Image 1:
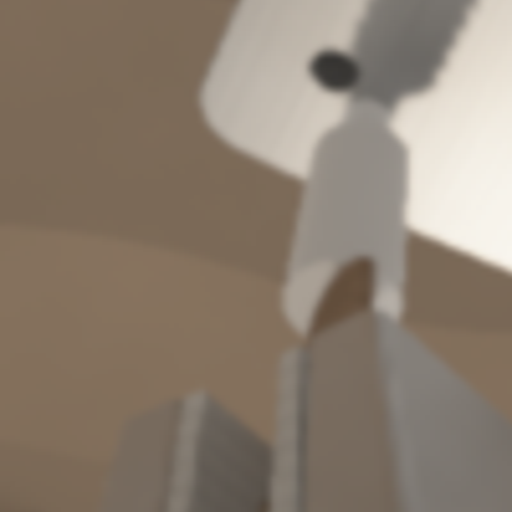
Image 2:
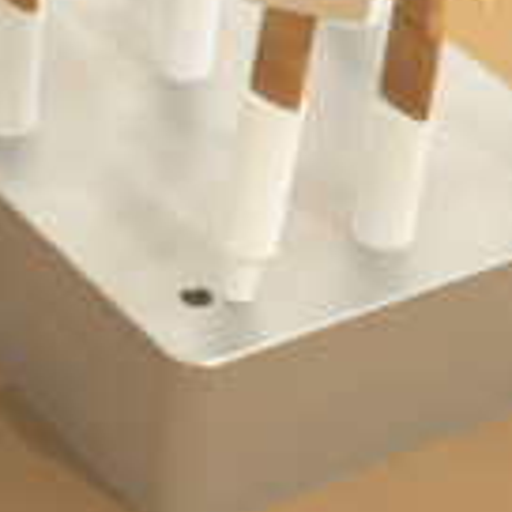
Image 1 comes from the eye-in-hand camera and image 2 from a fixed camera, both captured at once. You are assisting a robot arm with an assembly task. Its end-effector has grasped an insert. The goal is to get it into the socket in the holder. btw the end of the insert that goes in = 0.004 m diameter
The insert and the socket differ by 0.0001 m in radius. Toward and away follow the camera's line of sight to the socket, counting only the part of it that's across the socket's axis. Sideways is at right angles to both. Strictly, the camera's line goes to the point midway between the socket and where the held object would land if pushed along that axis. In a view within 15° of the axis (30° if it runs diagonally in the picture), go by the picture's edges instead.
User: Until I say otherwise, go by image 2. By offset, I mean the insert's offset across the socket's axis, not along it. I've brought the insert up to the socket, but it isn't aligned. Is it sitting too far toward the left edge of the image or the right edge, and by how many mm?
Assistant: The right edge, 4.8 mm
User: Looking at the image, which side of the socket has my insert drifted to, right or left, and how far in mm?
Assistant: Right, 4.8 mm
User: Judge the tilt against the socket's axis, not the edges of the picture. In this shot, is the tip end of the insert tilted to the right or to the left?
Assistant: It's tilted to the left.
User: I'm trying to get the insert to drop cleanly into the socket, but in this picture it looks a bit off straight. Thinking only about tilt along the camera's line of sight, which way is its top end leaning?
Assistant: Away from the camera
